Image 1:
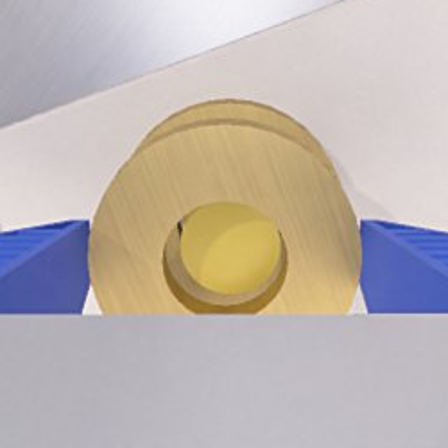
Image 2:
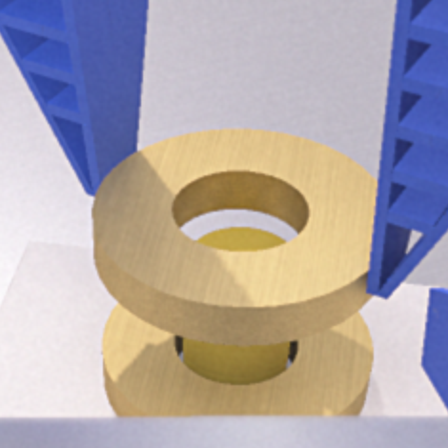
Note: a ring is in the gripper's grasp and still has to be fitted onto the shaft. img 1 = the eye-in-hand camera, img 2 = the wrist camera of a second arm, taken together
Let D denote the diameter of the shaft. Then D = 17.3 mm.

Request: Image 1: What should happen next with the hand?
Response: It's lined up and straight, so push it straight on.
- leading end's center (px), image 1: (225, 249)
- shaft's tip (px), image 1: (230, 246)
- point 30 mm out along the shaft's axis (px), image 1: (232, 310)
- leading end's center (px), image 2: (237, 249)
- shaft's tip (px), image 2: (242, 260)
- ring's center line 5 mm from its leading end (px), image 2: (239, 222)
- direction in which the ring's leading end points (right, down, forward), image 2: [0.04, 0.70, 0.71]
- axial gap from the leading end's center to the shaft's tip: 2 mm
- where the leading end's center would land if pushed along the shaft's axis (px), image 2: (236, 258)
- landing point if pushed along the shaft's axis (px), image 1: (225, 246)
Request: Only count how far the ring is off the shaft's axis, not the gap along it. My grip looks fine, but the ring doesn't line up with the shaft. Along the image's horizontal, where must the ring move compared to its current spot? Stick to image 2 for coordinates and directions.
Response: To the right of it.
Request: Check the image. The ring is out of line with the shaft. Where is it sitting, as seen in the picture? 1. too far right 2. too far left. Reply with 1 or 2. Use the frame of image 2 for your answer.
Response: 2
